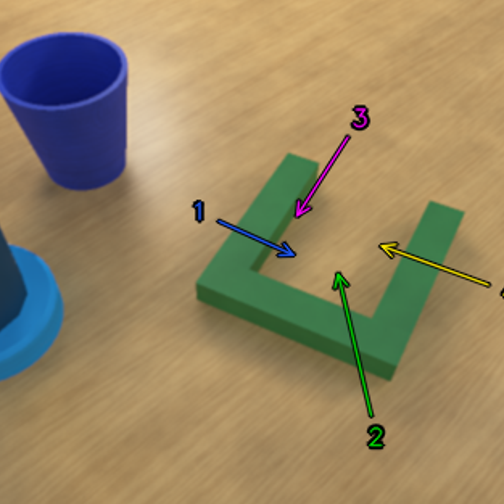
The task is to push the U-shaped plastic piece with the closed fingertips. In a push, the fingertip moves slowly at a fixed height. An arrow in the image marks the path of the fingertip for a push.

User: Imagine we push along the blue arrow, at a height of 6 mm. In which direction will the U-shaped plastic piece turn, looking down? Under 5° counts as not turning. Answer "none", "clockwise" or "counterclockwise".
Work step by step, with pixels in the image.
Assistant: The push goes from [218, 221] to [293, 254].
In the image, it goes mostly right.
The center of mass is at [326, 268].
The push's line passes through the center of mass.
Pushing right, through the center of mass, slides it with almost no turn.
Answer: none
